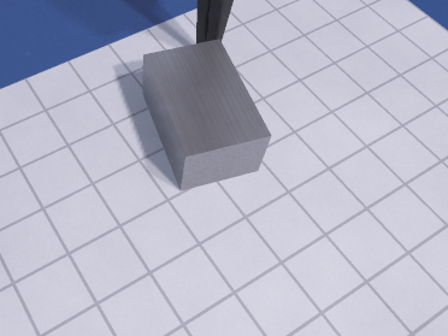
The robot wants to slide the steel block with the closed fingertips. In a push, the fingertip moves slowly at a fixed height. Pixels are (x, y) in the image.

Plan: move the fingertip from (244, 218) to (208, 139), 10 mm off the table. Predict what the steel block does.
It slides along with almost no turn.
